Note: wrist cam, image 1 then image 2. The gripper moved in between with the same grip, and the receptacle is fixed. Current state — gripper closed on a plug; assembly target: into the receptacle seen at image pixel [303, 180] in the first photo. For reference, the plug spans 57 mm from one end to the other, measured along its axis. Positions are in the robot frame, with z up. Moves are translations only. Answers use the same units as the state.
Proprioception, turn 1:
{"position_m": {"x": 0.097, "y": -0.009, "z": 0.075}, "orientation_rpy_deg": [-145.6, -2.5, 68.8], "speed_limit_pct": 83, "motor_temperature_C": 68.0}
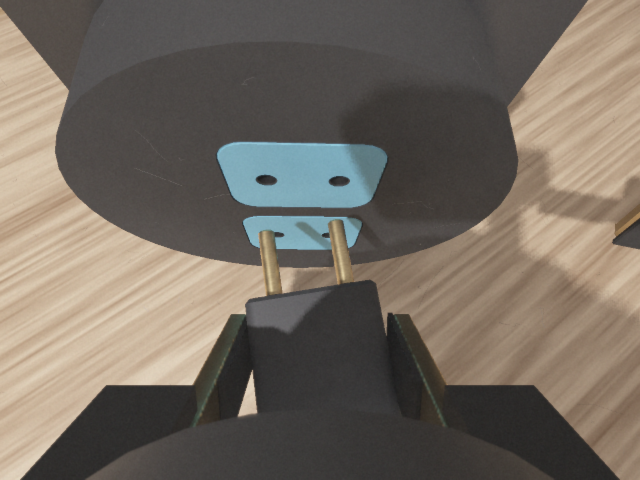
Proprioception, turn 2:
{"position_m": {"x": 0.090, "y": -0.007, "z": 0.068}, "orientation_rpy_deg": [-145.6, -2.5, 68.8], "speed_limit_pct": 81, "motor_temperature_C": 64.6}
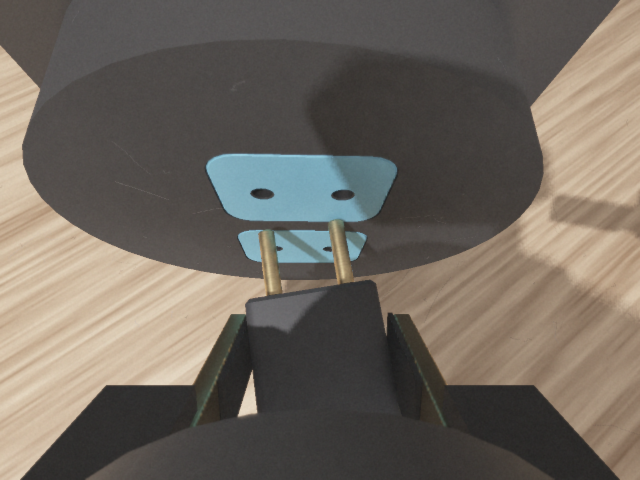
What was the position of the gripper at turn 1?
{"x": 0.097, "y": -0.009, "z": 0.075}
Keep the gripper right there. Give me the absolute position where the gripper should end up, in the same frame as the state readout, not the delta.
{"x": 0.090, "y": -0.007, "z": 0.068}
